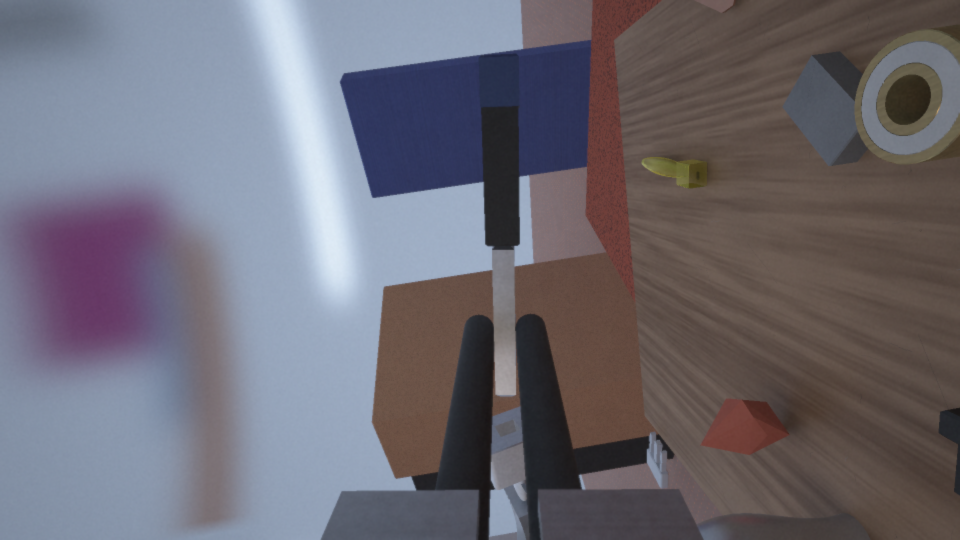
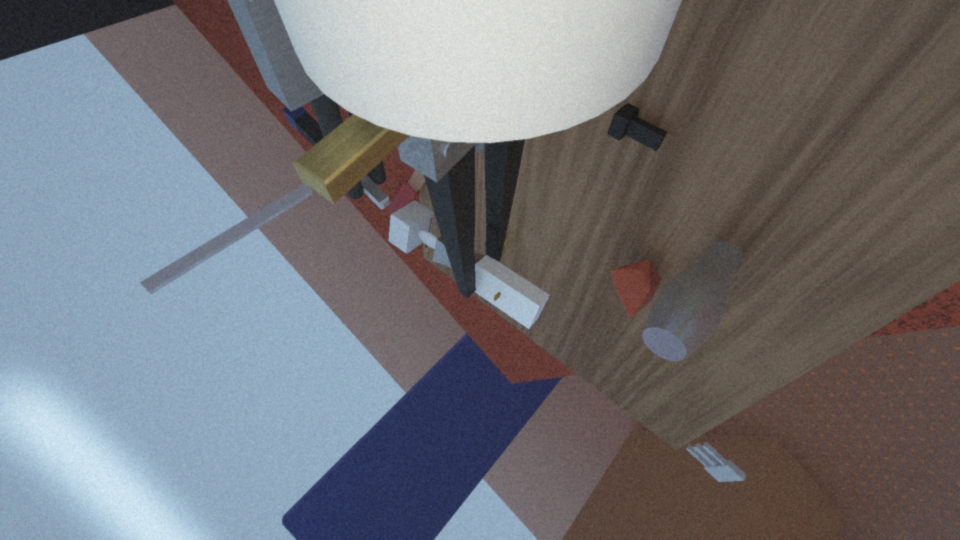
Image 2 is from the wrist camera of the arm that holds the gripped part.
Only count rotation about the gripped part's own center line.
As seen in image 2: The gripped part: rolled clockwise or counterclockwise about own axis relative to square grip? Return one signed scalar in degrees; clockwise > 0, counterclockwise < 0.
21
